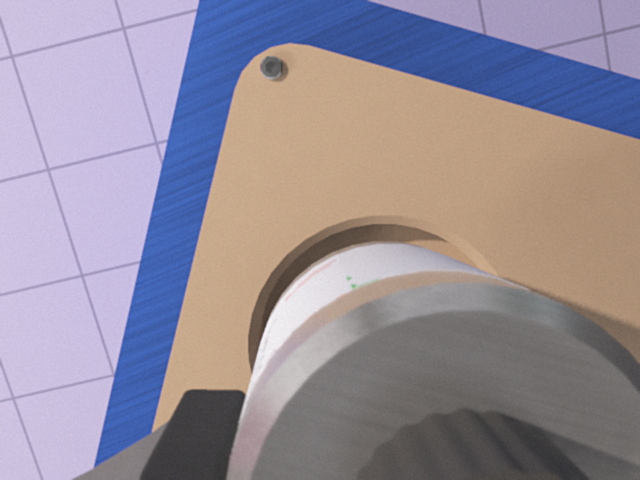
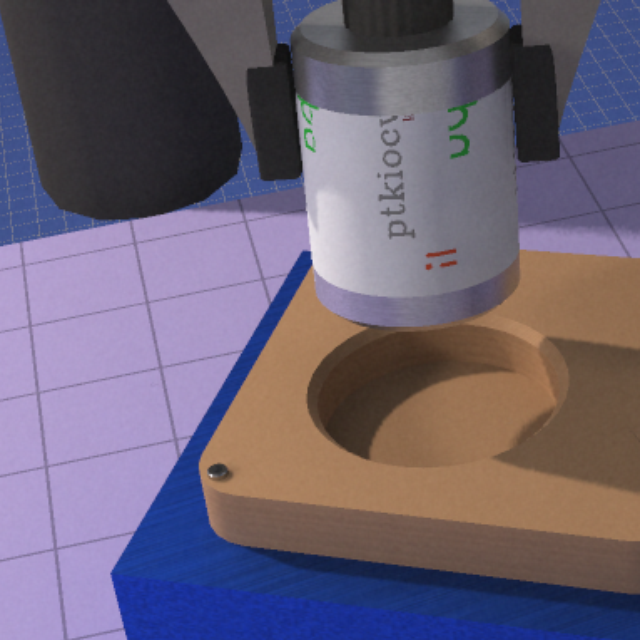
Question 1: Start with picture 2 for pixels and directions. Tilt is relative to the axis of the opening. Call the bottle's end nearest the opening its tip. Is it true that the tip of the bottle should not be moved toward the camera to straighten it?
Yes
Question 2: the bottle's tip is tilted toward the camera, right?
yes
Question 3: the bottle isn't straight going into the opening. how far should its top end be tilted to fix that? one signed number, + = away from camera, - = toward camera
-7.4°
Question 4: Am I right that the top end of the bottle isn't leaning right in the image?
No
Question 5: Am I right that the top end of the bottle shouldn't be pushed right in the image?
Yes
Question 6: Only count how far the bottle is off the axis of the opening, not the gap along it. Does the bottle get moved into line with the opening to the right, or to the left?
right
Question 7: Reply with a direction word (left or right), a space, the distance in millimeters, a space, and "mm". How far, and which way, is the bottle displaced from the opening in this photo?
left 2 mm
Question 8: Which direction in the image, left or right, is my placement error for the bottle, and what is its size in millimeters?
Left, 2 mm
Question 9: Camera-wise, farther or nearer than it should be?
Farther
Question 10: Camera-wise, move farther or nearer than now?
Nearer
